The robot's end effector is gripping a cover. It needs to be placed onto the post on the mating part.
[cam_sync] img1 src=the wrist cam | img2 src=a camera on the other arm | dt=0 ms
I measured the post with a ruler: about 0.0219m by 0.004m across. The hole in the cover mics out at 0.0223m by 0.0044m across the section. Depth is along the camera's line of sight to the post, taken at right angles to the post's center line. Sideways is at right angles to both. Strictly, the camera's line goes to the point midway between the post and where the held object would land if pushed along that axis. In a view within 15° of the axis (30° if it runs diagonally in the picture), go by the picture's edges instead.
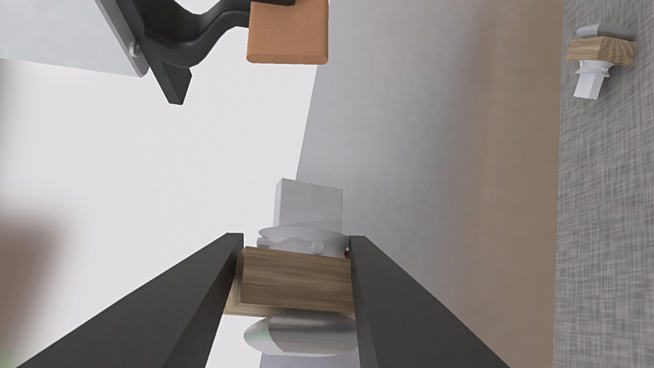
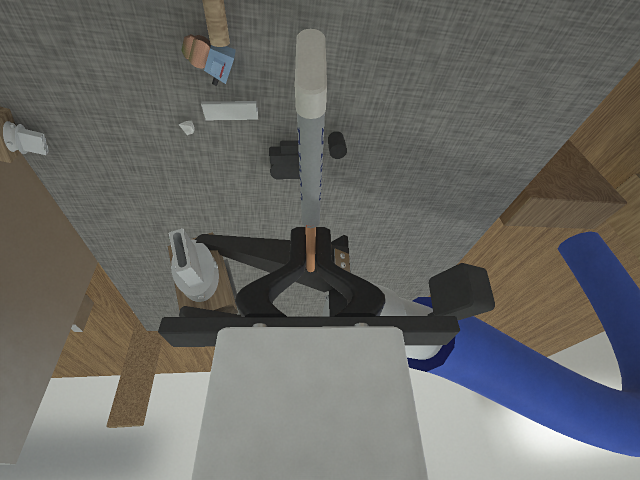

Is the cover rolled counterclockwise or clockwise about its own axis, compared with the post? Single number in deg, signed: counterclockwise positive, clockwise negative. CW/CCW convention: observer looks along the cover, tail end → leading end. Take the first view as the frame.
-21
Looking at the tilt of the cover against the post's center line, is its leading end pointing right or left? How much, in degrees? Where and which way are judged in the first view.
right, 1°
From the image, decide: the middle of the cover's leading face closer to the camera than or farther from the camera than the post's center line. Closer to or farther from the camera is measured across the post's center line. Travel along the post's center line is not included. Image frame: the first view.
farther
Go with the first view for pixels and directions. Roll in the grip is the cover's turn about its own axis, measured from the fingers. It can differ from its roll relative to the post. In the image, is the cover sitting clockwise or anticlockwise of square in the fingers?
clockwise
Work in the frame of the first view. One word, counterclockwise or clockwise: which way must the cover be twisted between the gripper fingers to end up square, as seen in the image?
counterclockwise
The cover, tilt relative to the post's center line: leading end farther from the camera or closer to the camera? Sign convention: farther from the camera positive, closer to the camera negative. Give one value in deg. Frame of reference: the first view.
0
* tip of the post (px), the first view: [287, 59]
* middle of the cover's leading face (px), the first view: [309, 186]
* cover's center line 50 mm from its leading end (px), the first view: [303, 315]
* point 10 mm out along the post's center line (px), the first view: [285, 90]
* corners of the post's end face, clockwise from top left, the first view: [245, 53], [327, 55], [327, 65], [248, 63]
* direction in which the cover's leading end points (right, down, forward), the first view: [0.02, -0.92, 0.40]
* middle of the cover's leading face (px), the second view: [179, 249]
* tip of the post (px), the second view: [310, 252]
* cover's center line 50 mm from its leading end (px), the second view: [206, 284]
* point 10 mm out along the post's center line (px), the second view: [310, 260]
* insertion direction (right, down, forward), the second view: [0.02, -0.49, -0.87]
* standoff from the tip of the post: 7.6 mm
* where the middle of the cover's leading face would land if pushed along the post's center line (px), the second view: [174, 242]
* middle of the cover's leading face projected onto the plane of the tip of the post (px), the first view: [309, 169]
